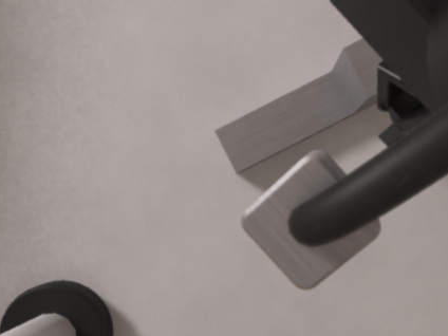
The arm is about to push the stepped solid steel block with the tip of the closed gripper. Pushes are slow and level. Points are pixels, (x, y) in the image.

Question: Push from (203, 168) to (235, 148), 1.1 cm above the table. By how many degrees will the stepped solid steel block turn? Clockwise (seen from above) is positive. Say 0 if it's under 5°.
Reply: 0
